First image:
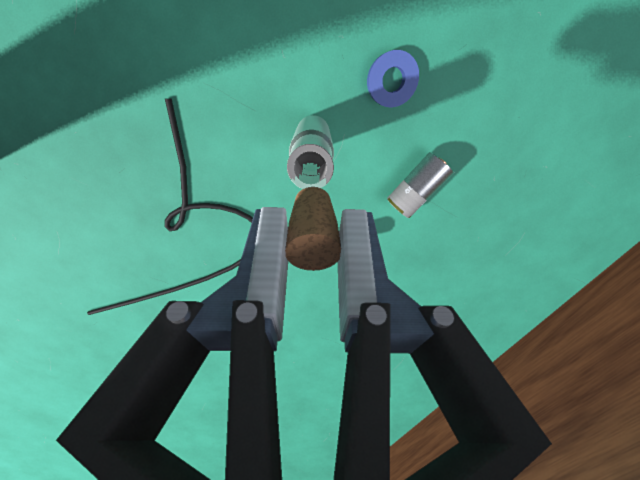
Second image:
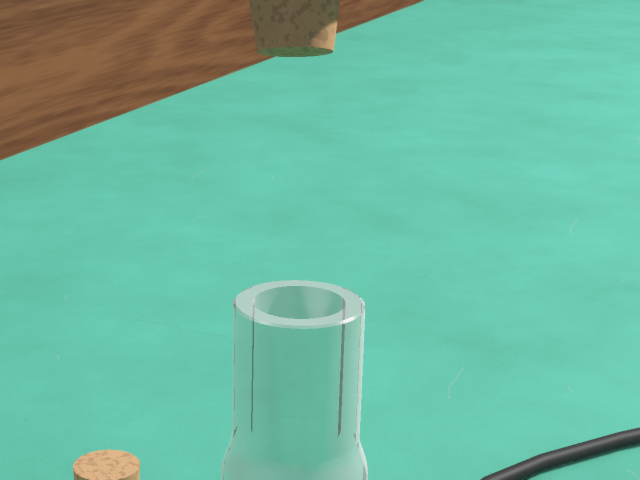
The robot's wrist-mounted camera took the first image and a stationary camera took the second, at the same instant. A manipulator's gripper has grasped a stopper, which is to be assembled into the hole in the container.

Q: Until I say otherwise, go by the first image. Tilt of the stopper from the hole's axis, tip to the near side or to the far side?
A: near side
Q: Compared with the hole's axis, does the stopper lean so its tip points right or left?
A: left
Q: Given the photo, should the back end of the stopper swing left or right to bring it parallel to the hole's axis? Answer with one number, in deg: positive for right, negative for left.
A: -2
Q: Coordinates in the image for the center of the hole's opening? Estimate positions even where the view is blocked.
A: (310, 168)
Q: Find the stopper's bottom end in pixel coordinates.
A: (312, 201)
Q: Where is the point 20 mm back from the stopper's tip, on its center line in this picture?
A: (313, 242)
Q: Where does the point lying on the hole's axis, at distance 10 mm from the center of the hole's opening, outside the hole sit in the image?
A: (309, 174)
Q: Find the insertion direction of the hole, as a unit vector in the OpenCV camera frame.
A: [-0.01, -0.49, 0.87]
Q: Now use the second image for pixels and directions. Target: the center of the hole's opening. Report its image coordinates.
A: (299, 301)
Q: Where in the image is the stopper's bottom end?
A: (295, 52)
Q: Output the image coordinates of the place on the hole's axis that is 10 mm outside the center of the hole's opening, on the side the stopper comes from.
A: (300, 247)
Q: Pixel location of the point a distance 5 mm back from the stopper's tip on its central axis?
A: (295, 21)
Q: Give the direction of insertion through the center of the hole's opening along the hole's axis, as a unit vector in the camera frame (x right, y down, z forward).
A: [-0.03, 0.95, 0.31]
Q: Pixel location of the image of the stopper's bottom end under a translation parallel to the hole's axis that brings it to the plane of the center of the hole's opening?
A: (289, 302)
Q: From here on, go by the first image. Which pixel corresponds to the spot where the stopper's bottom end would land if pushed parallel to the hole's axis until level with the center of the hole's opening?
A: (314, 167)
